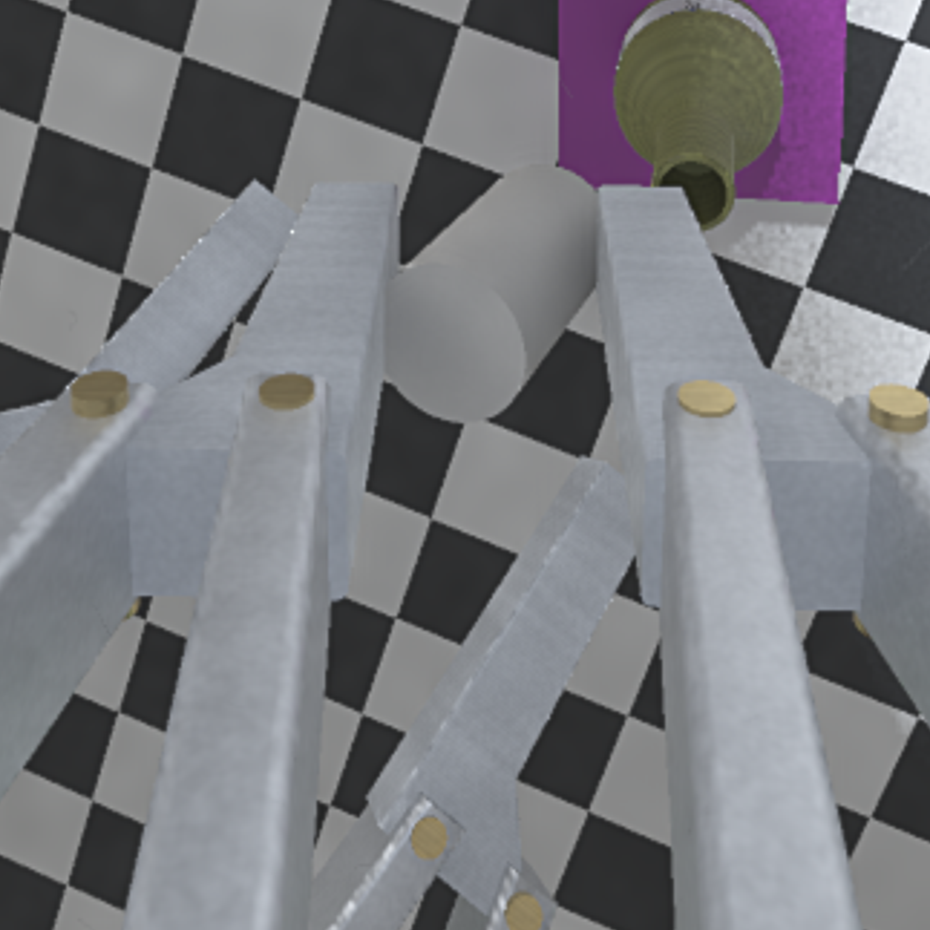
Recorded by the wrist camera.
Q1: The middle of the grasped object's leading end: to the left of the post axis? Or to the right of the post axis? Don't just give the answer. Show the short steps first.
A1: Leading end at [549, 230], post at [692, 193]
Gap along the axis ≈ 10.8 mm
Pushed straight on, it lands at [559, 195]
Its miss has a component of 131.0 px to the left
Scale that way ≈ 7.86 px/mm
Offset = 131.0 / 7.86 = 16.7 mm
Final answer: left
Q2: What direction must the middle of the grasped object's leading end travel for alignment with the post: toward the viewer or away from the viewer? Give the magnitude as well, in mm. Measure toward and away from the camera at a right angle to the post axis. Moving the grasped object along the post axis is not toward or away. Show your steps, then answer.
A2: Leading end at [549, 230], post at [692, 193]
Gap along the axis ≈ 10.8 mm
Pushed straight on, it lands at [559, 195]
Its miss has a component of 28.0 px away from the viewer
Scale that way ≈ 7.27 px/mm
Offset = 28.0 / 7.27 = 3.9 mm
Final answer: toward, 3.9 mm
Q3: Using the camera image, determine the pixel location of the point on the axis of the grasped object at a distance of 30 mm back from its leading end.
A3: [448, 342]
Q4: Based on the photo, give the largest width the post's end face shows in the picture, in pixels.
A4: 85 px
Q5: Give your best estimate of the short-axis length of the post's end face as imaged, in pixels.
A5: 77 px
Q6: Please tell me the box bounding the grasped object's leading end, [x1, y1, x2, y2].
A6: [485, 163, 615, 296]
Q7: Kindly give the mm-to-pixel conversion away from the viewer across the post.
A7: 7.4
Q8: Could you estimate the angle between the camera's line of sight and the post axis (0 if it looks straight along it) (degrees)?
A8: 23°
